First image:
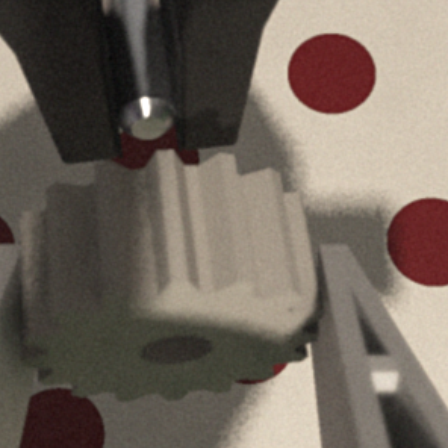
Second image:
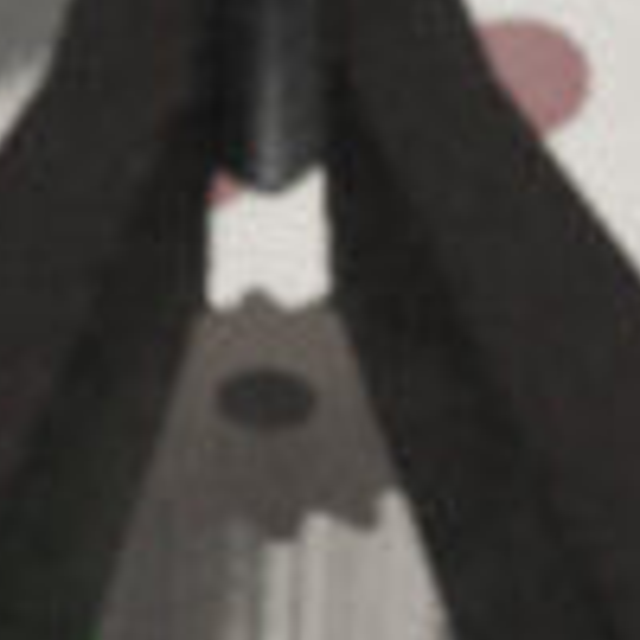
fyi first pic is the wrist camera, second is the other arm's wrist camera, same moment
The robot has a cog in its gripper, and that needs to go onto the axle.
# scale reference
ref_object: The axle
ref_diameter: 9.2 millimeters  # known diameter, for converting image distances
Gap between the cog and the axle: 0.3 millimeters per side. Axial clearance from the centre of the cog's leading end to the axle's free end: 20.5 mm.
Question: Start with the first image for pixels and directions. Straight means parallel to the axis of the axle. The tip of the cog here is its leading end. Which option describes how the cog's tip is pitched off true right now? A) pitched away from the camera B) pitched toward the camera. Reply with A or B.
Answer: B
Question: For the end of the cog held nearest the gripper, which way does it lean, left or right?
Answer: left
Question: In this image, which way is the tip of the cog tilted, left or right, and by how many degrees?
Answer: Right, 1.7 degrees
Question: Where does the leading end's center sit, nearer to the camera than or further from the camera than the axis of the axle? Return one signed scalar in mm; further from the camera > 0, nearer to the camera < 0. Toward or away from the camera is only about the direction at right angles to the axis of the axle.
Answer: -2
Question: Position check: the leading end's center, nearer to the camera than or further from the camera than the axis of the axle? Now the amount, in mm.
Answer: nearer, 2 mm
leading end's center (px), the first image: (163, 234)
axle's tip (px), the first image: (148, 128)
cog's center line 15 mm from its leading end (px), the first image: (174, 332)
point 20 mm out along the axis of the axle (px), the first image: (164, 238)
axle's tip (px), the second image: (267, 185)
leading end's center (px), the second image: (266, 398)
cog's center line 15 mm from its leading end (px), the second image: (261, 534)
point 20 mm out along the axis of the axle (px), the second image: (267, 383)
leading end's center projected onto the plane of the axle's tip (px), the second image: (266, 194)
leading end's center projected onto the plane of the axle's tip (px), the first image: (147, 120)
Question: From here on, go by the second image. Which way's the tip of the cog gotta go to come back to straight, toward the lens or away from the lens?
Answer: Away
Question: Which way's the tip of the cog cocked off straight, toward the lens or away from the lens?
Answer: Toward
